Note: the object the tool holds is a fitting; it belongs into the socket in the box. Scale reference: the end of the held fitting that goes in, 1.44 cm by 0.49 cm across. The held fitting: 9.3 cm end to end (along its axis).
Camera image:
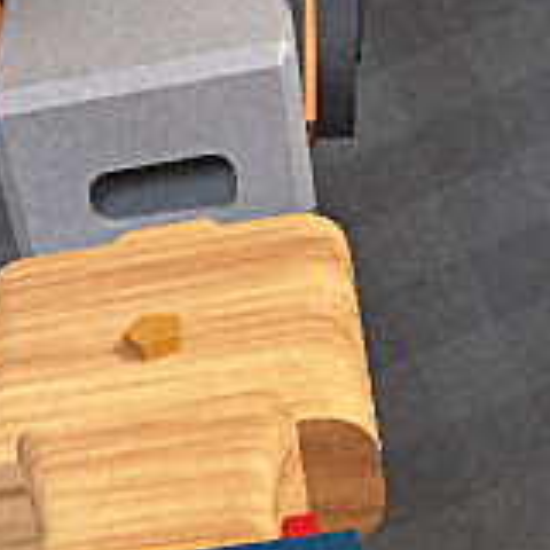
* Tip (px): (169, 239)
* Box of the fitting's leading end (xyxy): [122, 218, 216, 259]
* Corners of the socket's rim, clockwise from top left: (84, 176), (232, 150), (241, 207), (96, 231)
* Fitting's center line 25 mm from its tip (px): (169, 372)
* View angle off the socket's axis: 27.4°
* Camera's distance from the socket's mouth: 19.3 cm
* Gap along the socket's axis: 11 mm
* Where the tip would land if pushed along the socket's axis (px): (169, 187)
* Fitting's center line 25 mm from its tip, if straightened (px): (169, 372)
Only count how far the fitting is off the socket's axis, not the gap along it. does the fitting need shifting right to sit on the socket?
no
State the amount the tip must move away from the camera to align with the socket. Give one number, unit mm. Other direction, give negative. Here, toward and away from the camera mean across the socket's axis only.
1
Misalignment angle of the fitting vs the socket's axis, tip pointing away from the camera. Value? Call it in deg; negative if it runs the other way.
0.0
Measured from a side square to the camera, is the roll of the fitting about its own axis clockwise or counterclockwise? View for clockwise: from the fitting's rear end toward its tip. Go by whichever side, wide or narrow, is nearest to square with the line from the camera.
Counterclockwise
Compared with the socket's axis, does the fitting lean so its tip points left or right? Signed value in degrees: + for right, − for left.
0.0
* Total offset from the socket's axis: 1 mm
